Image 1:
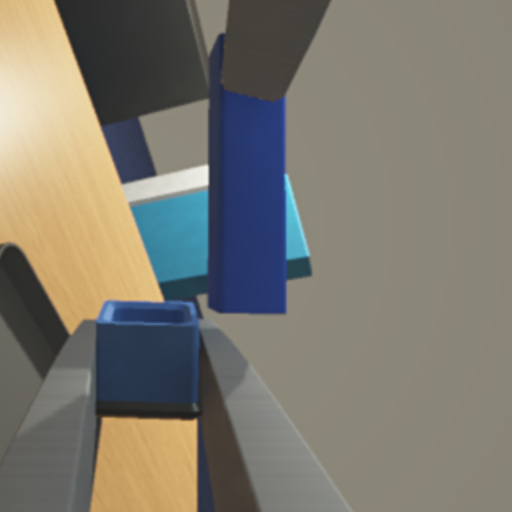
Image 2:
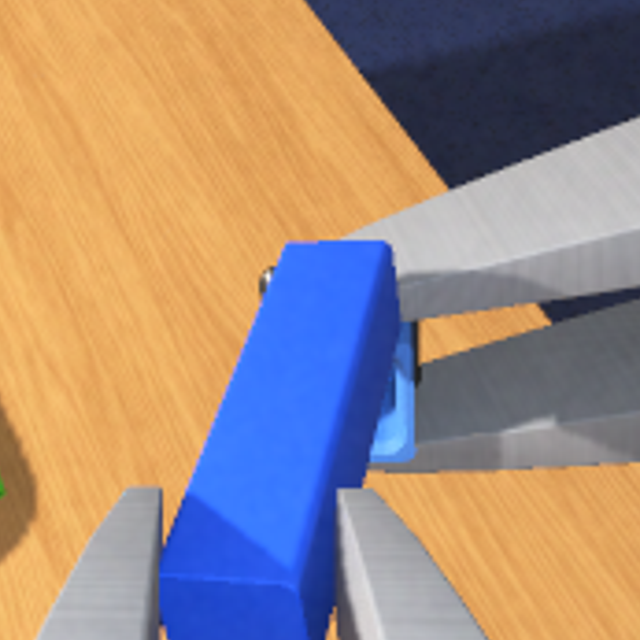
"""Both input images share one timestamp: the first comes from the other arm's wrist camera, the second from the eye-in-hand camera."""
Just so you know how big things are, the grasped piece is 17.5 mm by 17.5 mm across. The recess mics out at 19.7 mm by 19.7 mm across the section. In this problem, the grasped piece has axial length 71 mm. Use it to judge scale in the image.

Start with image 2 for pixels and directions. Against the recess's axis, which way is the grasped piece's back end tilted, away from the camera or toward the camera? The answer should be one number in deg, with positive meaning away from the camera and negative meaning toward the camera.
+1

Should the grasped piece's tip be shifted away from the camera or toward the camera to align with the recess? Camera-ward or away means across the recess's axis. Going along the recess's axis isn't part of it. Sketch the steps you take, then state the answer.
Image 2: tip at [343, 286], recess at [338, 405]
Image 1: tip at [244, 311], recess at [148, 311]
Let g be the gap along the axis, d the offset away from image 2's camera, and s the offset to the right in image 2
s ≈ -0.1 mm
In image 2 it looks -18.9 mm out along the axis: 0.63 g + 0.78 d = -18.9
In image 1 it looks 0.8 mm out along the axis: 0.97 g + 0.02 d - 0.24 s = 0.8
Solving: g = 1.3 mm, d = -25.3 mm
Final answer: away

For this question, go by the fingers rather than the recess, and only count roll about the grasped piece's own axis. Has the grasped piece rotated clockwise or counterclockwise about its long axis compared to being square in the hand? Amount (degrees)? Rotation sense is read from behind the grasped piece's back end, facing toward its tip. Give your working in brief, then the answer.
Across its tip, its midline runs from [290, 286] to [397, 286]
Square in the fingers, that would run from [289, 278] to [397, 295]
So it's rolled about 11° counterclockwise
Final answer: 11 deg counterclockwise

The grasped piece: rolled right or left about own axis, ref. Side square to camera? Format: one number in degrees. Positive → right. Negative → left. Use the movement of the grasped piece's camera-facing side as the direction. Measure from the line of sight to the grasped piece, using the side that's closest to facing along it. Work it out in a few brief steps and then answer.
Across its tip, its midline runs from [290, 286] to [397, 286]
Square to the camera, that would run from [291, 270] to [395, 303]
So it's rolled about 21° left
Final answer: -21

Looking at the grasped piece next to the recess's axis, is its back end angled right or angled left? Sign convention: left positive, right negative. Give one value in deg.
+9

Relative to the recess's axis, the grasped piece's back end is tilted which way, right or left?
left

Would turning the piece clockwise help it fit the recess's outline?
Yes.

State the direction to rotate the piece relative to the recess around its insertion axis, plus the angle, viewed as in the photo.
clockwise, 4°
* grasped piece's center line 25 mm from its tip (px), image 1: [244, 215]
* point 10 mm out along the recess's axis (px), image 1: [148, 275]
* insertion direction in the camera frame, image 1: [-0.01, 1.00, 0.08]
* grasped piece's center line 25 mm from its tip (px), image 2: [312, 383]
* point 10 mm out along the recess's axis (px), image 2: [336, 443]
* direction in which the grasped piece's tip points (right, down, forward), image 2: [0.25, -0.56, 0.79]
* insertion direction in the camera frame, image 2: [0.10, -0.55, 0.83]
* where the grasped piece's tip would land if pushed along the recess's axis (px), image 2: [343, 281]
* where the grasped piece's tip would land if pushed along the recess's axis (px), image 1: [244, 316]
